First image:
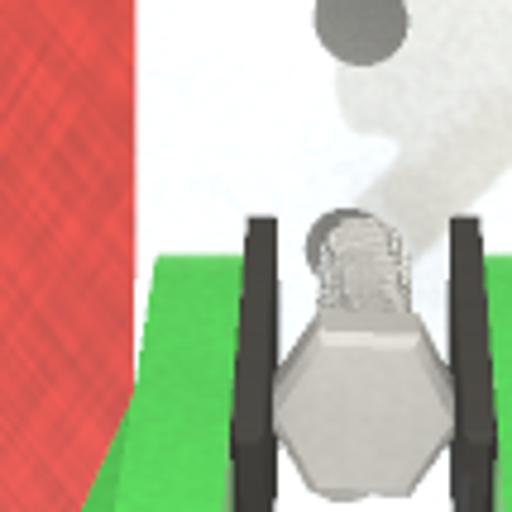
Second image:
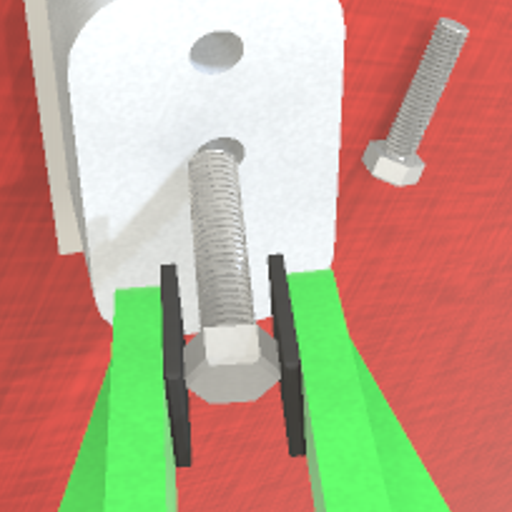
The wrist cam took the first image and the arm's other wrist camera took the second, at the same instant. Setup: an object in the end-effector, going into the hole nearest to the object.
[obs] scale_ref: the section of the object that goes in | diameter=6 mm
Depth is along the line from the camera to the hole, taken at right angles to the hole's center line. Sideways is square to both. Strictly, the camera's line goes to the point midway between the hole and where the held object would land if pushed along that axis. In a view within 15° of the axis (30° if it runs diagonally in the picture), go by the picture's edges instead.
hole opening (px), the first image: x=350, y=251
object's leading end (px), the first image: x=364, y=258
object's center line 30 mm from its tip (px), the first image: x=364, y=418
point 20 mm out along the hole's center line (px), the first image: x=290, y=376
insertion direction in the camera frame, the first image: [0.17, -0.35, 0.92]
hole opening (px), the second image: x=219, y=156
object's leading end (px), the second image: x=212, y=164
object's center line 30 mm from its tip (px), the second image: x=233, y=383
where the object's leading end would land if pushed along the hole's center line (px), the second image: x=210, y=158
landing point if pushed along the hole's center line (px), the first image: x=366, y=253
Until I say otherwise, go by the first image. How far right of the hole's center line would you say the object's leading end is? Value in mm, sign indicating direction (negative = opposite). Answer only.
1.0
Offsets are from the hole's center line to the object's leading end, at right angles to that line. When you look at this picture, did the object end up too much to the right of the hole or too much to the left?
right
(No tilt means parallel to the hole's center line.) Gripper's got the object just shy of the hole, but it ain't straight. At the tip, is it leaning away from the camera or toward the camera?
Away
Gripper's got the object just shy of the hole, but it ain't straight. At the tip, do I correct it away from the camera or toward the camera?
Toward
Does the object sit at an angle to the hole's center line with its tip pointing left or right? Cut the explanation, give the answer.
left
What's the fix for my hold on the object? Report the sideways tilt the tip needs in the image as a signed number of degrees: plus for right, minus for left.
7°
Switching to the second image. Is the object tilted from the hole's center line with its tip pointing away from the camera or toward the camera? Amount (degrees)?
toward, 4 deg
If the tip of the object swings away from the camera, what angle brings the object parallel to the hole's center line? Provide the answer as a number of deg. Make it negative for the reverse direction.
4
